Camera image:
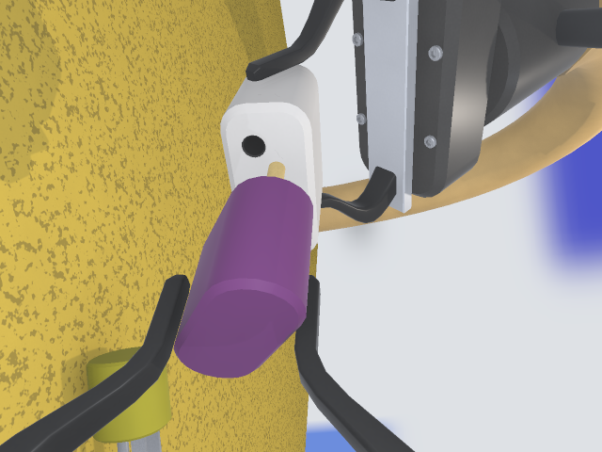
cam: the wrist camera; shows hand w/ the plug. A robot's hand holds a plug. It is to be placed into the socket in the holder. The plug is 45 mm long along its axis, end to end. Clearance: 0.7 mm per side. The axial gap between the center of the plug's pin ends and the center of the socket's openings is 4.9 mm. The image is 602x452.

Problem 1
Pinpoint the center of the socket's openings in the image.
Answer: (258, 177)
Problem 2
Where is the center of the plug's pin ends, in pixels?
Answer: (262, 191)
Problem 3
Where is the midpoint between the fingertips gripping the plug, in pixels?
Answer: (244, 280)
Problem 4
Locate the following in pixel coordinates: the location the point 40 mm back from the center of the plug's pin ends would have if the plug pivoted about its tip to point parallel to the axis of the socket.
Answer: (231, 295)
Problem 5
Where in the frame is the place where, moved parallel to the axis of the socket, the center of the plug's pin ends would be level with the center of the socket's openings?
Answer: (265, 182)
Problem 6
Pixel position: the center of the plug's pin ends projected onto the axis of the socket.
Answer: (255, 186)
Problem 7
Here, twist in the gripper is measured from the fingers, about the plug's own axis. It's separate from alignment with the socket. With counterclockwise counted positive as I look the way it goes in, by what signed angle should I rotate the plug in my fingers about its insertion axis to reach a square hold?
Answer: 31°
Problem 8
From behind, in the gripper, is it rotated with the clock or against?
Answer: with
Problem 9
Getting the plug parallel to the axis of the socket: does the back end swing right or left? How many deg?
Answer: Left, 4°
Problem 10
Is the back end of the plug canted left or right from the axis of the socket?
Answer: Right
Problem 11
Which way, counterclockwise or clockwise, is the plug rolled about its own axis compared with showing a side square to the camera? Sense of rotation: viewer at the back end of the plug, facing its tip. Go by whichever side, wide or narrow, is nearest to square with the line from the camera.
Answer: Clockwise
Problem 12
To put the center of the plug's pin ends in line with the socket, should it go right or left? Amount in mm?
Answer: Left, 2.3 mm
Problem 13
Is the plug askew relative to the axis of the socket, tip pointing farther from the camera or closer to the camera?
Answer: Closer
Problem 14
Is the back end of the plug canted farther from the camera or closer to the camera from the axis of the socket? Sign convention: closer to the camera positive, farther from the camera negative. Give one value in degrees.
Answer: -9
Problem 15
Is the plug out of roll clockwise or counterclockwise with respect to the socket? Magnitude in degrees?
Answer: Clockwise, 31°
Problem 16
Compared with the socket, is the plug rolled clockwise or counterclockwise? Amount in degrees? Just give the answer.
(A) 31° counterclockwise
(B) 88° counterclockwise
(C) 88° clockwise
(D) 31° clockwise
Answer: D
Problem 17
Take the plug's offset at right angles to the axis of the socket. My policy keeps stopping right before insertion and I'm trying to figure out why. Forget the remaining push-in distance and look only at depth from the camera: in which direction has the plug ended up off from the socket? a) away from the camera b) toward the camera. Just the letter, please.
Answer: a
